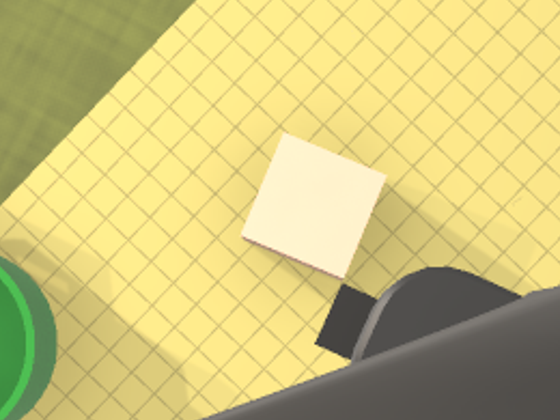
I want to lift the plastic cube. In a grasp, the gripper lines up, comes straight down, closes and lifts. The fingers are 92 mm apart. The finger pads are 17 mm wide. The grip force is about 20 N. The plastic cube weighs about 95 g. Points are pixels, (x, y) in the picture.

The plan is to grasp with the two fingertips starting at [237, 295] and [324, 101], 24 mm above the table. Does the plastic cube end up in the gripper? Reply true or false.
true
